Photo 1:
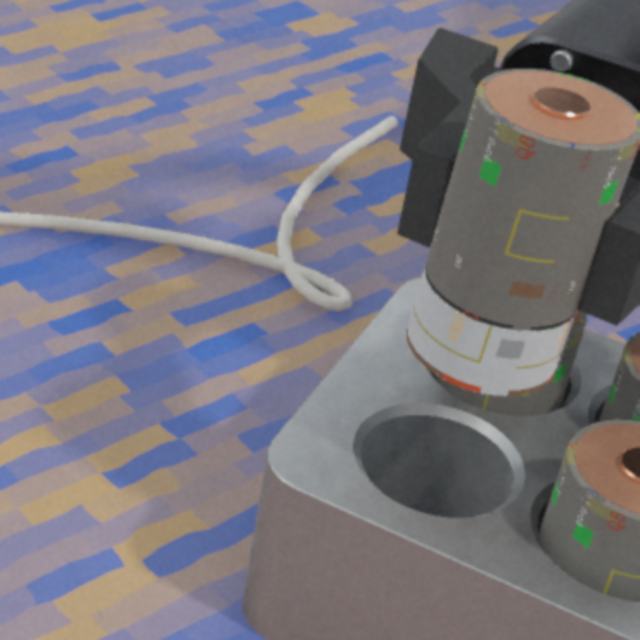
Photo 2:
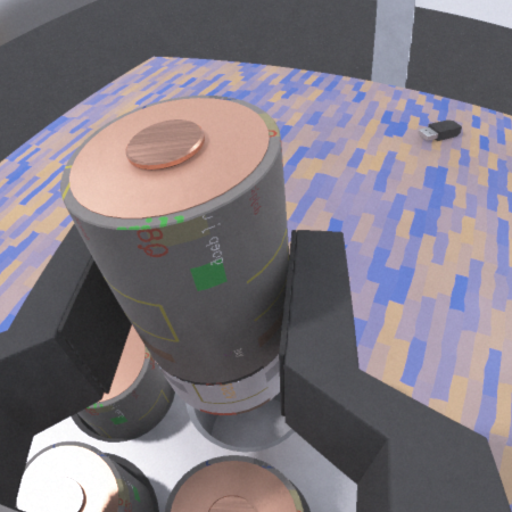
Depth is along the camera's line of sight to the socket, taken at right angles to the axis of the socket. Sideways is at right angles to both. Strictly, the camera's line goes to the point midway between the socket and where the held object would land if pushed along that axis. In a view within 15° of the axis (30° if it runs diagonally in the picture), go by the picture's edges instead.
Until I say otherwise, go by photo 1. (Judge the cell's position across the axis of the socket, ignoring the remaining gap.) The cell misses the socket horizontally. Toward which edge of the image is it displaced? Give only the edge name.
right
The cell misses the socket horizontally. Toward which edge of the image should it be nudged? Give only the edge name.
left
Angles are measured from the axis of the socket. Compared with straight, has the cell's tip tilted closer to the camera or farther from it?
Closer to the camera.
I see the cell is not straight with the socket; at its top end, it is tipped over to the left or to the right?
It is tipped to the right.
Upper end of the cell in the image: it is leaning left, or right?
right
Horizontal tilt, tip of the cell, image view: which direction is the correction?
Right
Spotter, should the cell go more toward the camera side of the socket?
Yes
